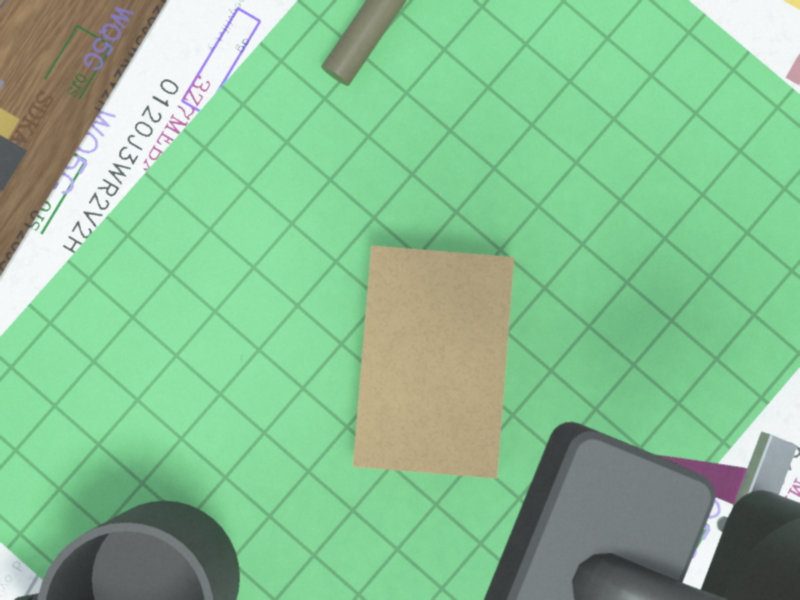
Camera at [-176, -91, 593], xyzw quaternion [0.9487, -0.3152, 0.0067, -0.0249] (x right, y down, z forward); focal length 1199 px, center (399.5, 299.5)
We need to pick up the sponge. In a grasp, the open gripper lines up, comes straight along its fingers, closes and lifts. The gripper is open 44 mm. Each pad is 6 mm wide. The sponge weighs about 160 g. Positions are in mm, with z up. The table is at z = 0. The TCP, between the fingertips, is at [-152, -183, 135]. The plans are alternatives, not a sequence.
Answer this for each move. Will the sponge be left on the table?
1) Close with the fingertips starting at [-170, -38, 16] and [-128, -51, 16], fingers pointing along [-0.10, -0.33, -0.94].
Yes.
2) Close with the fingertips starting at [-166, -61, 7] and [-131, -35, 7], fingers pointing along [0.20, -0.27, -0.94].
Yes.
